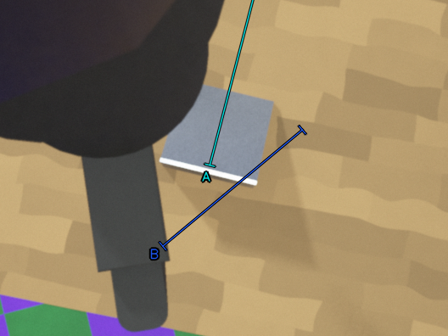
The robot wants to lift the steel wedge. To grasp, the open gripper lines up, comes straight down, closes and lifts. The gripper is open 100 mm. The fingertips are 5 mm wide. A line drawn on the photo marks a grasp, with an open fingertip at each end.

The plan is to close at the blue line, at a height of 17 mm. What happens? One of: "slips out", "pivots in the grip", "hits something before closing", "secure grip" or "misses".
slips out
